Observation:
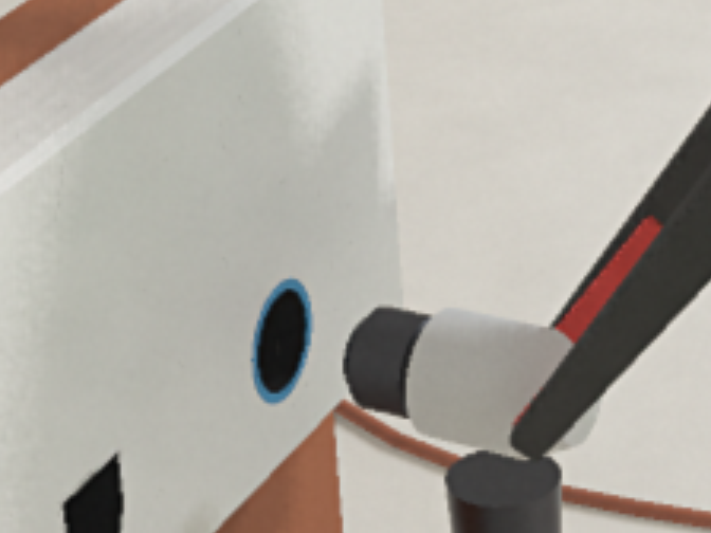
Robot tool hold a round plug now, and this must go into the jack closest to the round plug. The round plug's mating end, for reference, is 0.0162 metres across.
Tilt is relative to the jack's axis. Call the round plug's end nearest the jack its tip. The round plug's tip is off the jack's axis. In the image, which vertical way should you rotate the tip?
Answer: Down
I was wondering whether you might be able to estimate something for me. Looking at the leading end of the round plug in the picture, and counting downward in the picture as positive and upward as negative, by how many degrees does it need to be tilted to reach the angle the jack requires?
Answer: +3°
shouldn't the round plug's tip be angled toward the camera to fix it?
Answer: yes
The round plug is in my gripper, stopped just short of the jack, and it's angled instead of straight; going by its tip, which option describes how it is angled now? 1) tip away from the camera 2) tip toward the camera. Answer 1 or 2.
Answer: 1
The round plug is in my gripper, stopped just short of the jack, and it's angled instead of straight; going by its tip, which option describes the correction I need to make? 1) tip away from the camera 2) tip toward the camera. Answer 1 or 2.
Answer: 2
